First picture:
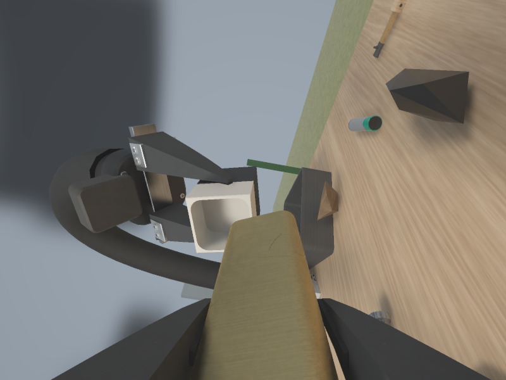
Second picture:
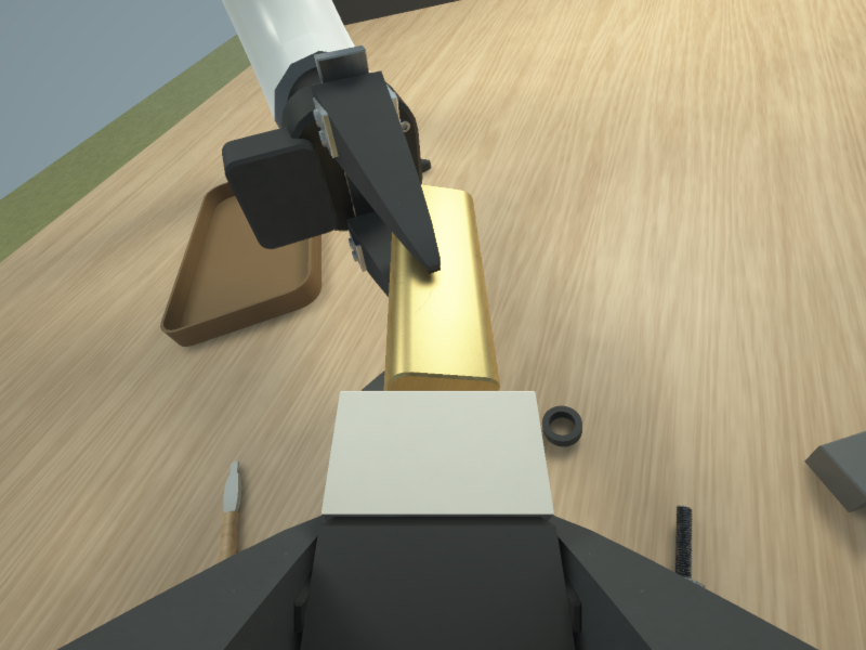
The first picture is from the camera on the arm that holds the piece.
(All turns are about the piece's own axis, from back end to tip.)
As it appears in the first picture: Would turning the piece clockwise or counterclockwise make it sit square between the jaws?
Clockwise
